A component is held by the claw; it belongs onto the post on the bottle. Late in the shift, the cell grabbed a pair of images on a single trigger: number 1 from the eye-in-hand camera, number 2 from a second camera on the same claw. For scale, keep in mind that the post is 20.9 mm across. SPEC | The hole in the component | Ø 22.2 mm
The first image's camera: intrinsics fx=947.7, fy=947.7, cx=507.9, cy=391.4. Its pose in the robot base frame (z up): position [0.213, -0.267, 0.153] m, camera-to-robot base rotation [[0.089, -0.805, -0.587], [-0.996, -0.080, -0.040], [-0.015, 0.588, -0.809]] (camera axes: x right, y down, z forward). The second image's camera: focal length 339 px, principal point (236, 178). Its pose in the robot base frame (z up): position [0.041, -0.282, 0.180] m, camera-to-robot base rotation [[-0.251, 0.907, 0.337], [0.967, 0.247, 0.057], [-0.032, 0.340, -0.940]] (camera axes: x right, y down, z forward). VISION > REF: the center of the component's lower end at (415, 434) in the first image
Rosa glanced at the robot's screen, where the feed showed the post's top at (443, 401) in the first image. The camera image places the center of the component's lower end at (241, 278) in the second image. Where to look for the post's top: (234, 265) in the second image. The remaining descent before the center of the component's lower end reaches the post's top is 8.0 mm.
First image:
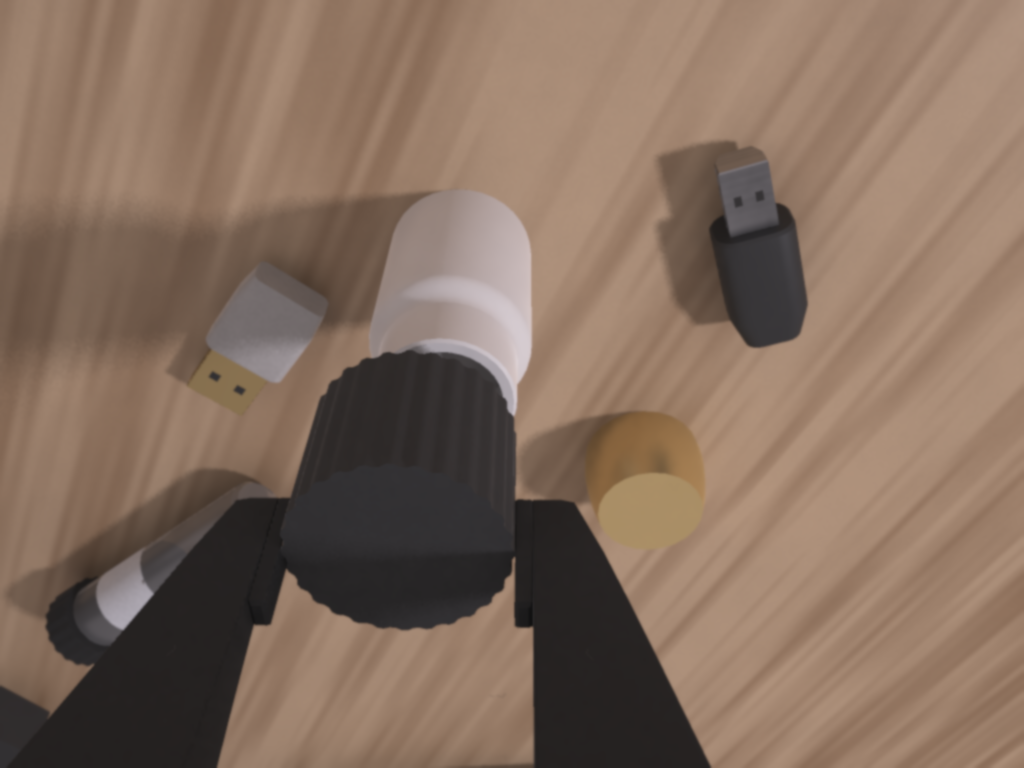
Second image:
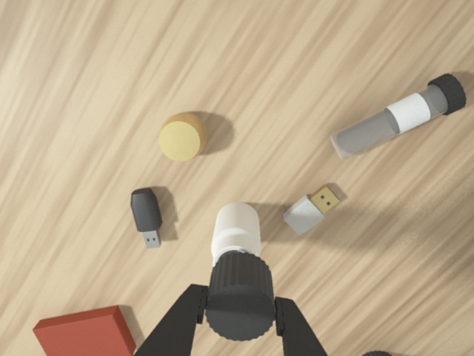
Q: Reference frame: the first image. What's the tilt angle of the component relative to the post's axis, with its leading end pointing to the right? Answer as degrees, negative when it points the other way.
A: 0.0
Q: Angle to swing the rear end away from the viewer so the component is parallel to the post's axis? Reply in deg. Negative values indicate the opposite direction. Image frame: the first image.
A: 0.0
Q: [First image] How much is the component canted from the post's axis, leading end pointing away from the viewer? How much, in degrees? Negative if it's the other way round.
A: 0.0
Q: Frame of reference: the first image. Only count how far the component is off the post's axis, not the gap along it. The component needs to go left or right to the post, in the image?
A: Right
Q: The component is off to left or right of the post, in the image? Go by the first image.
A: Left
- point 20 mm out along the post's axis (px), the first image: (432, 496)
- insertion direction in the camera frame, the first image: [0.01, -0.59, 0.81]
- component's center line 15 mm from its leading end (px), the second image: (240, 301)
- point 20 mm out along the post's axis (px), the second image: (233, 294)
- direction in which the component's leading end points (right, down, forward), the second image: [0.03, -0.34, 0.94]
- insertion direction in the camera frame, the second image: [0.03, -0.34, 0.94]
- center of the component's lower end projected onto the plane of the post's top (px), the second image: (241, 267)
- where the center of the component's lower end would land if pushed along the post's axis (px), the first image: (420, 399)
